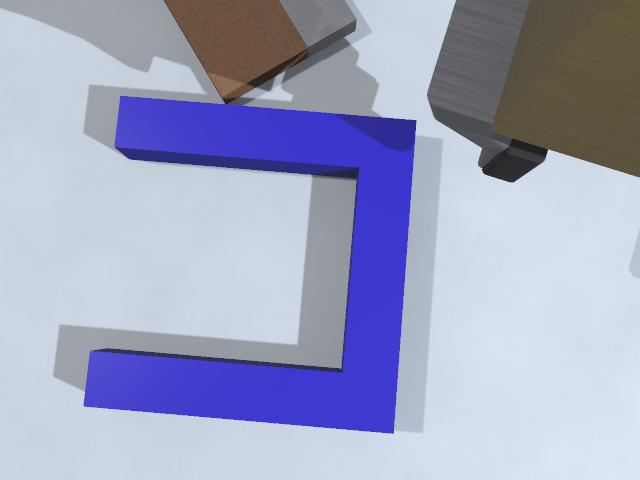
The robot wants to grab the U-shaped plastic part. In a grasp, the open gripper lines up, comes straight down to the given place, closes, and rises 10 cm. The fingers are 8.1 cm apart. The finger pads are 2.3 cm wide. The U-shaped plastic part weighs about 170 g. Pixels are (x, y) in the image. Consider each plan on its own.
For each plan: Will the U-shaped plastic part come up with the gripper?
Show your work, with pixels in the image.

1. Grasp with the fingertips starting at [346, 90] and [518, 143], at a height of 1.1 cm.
Way in: clear.
The fingers overlap it by 1.3 cm from their tips.
They only catch its edge, so the first finger pushes it aside.
Answer: No

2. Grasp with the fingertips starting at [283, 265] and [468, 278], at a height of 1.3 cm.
Way in: clear.
The fingers overlap it by 1.1 cm from their tips.
Width at the pads: 2.2 cm
Once gripped, the pads press on it head-on.
Weight: about 170 g
Center of mass: [286, 265], 4.1 cm horizontally from the middle of where it's gripped
The pads can hold that.
Answer: Yes
